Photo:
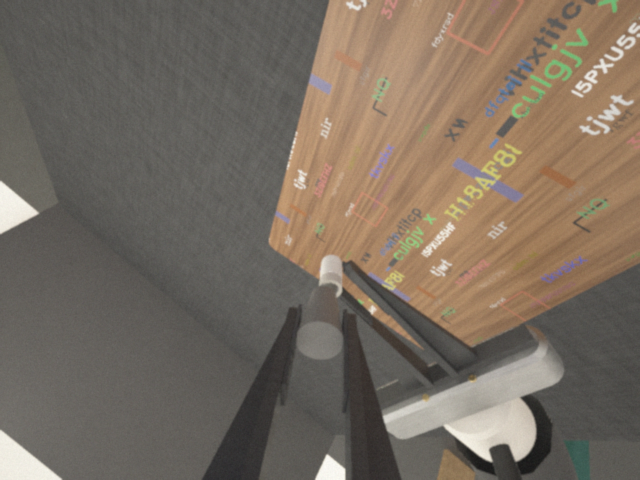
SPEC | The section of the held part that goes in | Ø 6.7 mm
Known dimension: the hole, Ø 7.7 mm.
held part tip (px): [324, 289]
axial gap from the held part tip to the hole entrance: 0.6 mm
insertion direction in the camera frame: [0.07, -0.47, 0.88]
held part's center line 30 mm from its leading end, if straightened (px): [321, 334]

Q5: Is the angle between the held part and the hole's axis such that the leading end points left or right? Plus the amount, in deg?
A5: right, 1 degree

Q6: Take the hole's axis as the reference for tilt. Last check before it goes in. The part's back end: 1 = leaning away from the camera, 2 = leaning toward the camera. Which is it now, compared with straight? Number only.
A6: 2
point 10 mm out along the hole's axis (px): [329, 302]
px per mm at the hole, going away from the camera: 1.7
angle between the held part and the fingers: 0 degrees
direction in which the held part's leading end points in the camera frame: [0.08, -0.42, 0.90]
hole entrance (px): [330, 289]
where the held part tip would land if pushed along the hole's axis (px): [324, 288]
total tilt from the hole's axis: 3 degrees
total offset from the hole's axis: 2.8 mm
